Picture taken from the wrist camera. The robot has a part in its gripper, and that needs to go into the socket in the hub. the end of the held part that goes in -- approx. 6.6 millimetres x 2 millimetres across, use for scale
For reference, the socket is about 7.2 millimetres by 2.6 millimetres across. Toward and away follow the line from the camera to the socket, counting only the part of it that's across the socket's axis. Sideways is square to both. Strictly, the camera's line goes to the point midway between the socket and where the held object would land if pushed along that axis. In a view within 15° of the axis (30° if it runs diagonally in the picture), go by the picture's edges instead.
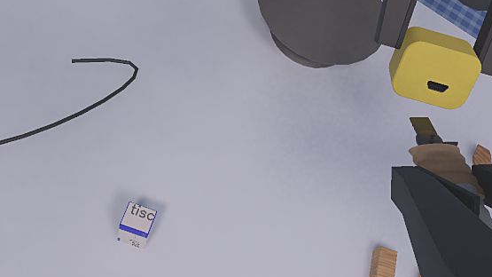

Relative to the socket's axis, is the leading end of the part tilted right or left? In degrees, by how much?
7° left
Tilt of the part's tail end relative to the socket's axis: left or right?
right
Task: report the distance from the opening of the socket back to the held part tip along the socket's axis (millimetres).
14.9
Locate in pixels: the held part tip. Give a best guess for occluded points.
(418, 119)
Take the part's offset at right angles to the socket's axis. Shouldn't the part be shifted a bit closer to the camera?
Yes
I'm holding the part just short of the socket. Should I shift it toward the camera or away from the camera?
I should shift it toward the camera.
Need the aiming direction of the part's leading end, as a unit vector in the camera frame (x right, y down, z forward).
[-0.05, -0.59, 0.80]
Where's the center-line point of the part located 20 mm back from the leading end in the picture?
(435, 153)
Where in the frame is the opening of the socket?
(437, 86)
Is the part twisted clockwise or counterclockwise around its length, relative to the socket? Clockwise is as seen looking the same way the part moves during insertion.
counterclockwise
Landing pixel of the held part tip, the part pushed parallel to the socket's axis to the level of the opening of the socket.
(413, 100)
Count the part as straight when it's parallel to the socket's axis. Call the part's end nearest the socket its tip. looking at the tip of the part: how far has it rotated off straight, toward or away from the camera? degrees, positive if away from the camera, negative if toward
-7°
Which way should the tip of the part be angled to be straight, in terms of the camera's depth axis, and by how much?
Away from the camera, 7°
